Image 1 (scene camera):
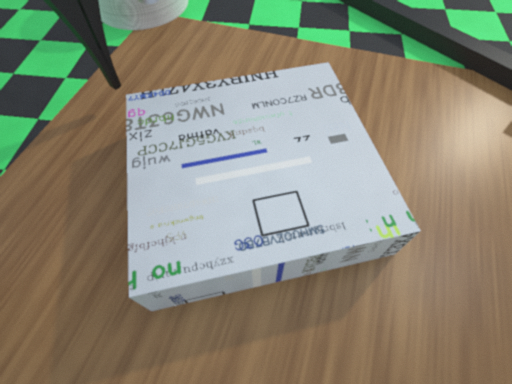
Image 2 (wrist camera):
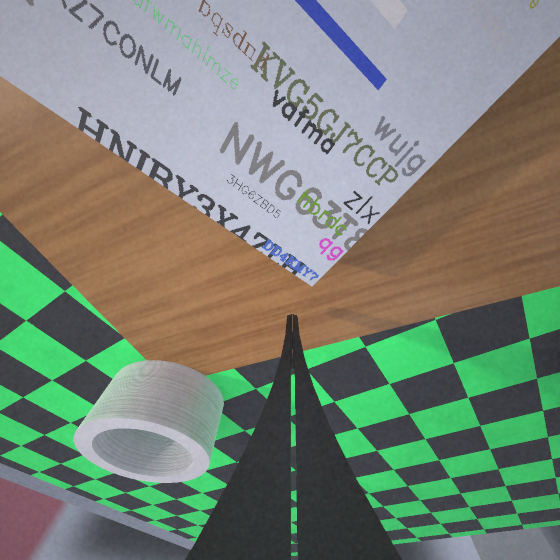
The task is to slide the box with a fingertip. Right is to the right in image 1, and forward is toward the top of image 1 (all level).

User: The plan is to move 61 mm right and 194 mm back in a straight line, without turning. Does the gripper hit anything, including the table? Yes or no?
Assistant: Yes
